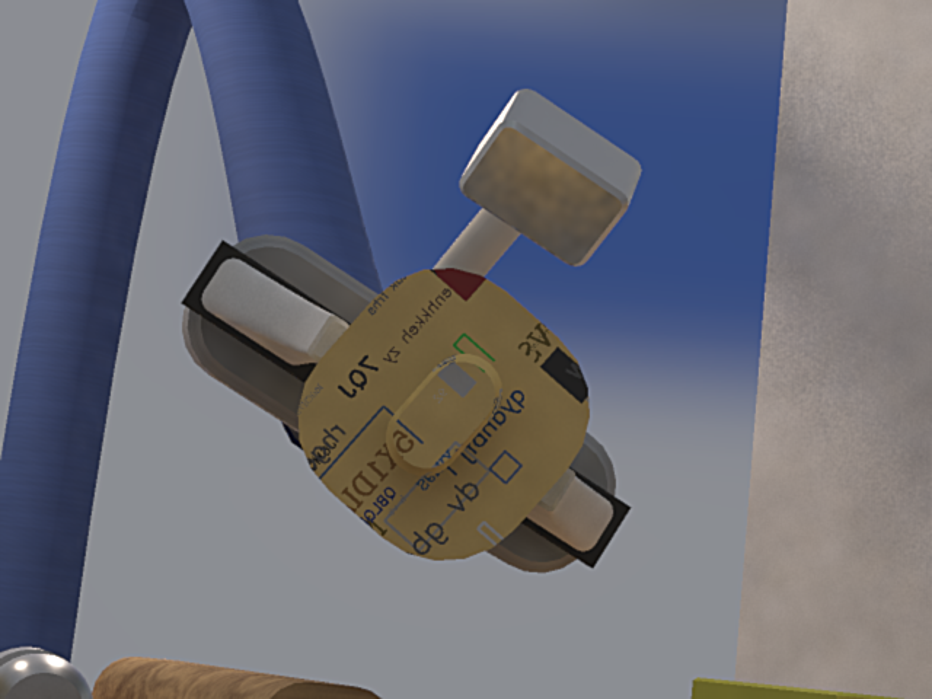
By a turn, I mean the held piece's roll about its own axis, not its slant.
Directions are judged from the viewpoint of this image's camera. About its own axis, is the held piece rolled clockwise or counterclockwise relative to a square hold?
Clockwise
